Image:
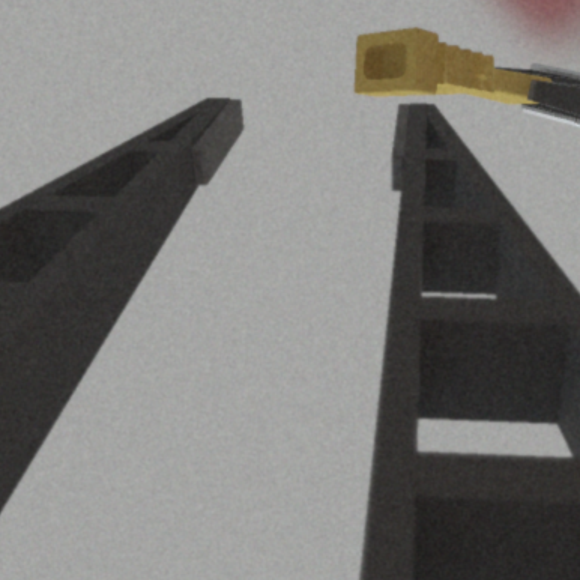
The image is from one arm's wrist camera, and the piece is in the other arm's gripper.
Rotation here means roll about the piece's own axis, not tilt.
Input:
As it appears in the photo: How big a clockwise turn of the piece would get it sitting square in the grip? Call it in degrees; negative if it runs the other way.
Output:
13.9
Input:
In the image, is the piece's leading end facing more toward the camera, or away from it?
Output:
Toward
